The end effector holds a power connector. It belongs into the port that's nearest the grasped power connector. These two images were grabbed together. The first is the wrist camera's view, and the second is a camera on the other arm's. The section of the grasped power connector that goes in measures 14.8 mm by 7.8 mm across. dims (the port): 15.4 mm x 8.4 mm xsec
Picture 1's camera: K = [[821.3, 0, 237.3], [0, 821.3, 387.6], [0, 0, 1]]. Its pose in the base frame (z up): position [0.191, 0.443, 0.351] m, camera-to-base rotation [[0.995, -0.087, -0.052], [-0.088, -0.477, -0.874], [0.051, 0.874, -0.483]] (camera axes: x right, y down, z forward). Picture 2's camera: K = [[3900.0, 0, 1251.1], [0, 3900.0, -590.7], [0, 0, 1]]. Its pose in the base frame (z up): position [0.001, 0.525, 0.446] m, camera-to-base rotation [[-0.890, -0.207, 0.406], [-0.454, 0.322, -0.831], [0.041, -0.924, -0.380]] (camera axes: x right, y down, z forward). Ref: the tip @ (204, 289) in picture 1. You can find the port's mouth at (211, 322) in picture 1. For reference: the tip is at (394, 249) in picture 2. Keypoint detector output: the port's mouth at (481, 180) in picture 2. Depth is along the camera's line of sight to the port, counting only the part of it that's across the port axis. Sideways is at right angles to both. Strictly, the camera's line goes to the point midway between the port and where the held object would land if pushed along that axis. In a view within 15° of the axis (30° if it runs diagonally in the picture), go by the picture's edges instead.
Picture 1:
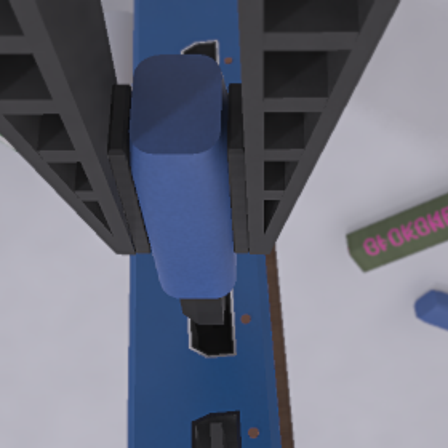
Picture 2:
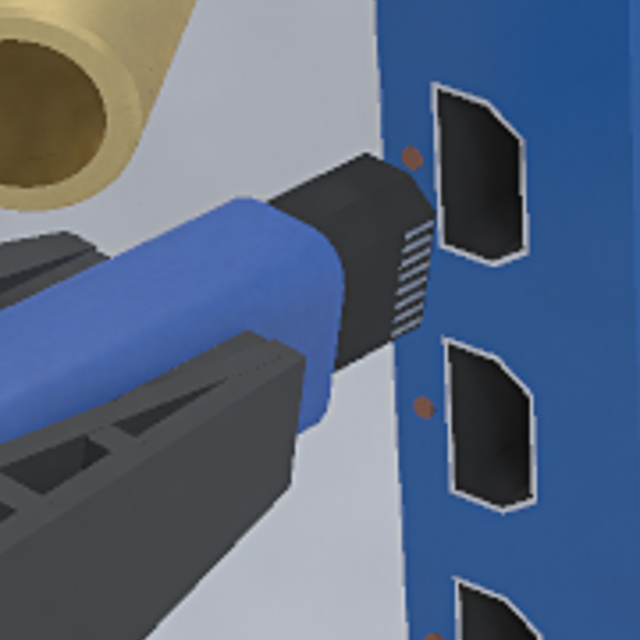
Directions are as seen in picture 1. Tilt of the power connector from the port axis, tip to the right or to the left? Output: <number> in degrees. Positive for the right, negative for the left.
-2
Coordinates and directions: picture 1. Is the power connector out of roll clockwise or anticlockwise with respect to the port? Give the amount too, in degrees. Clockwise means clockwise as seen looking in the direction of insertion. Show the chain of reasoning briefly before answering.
Across its tip, its midline runs from (183, 289) to (224, 289)
Matched to the port, that would run from (183, 291) to (224, 288)
So it's rolled about 4° clockwise
=> clockwise, 4 deg
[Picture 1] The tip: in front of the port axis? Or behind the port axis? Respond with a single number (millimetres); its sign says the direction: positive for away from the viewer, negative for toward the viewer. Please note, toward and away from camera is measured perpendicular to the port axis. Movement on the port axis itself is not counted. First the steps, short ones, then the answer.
Picture 1: tip at (204, 289), port at (211, 322)
Picture 2: tip at (394, 249), port at (481, 180)
Let g be the gap along the axis, d the offset away from picture 1's camera, and s the offset to the right in picture 1
s ≈ 0.0 mm
In picture 1 it looks 6.4 mm out along the axis: 0.56 g + 0.83 d = 6.4
In picture 2 it looks 0.0 mm across the axis (down is positive): 0.78 d - 0.62 s = 0.0
Solving: g = 11.4 mm, d = 0.0 mm
=> 0.0
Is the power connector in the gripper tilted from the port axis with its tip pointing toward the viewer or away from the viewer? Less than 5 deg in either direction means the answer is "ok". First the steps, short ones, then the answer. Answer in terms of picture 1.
Tip at (204, 289)
50 mm back along its center line: (178, 118)
If it were straight, that would be at (159, 76)
The difference has a component of 40.8 px toward the viewer
At about 5.18 px/mm, that's 40.8 / 5.18 = 7.9 mm
Its tail end leans asin(7.9 / 50) = 9° that way, so its tip points away from the viewer
=> away
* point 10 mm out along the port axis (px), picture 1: (205, 294)
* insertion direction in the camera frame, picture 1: [0.09, 0.48, 0.87]
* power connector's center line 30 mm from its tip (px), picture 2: (123, 391)
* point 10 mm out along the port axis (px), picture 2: (405, 240)
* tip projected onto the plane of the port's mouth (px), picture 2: (481, 181)
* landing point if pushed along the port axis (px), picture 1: (211, 322)
